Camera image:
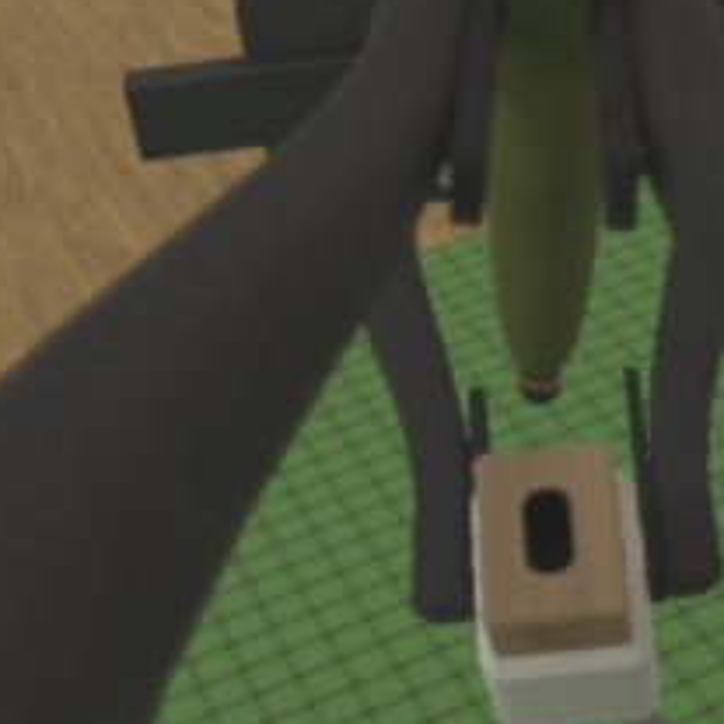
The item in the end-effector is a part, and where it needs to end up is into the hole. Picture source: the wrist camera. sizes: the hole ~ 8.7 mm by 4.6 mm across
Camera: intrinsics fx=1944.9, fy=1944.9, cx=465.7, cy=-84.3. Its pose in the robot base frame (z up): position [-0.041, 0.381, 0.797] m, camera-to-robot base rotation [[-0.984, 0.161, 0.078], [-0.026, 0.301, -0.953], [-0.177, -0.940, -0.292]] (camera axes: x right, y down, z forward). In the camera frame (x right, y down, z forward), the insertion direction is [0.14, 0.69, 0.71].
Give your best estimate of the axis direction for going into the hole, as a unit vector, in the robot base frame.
[0.02, -0.47, -0.88]

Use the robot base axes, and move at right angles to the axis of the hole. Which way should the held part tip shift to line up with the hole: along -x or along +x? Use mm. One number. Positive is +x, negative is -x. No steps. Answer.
3

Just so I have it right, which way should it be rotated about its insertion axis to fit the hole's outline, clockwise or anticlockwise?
Anticlockwise

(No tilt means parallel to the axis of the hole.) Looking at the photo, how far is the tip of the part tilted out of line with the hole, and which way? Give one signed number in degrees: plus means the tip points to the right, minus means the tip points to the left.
-7°

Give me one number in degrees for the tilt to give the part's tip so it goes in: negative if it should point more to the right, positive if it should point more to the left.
-7°

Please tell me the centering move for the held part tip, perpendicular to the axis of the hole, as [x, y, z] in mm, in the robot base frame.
[2.6, 0.1, 0.0]

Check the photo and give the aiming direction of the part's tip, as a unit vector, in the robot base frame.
[0.15, -0.47, -0.87]

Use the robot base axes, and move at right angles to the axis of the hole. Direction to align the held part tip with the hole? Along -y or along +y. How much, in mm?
0 mm

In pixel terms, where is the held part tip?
(539, 375)

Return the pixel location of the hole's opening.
(547, 530)

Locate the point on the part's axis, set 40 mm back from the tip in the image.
(546, 86)

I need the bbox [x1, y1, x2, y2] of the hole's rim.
[523, 489, 572, 572]

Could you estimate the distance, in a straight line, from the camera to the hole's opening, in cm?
20.3 cm

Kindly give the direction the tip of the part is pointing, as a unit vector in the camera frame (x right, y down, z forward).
[0.01, 0.70, 0.71]

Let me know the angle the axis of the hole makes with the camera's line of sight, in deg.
27°

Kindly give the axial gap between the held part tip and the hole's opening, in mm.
29 mm

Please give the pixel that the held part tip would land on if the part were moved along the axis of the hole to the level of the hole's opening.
(573, 526)
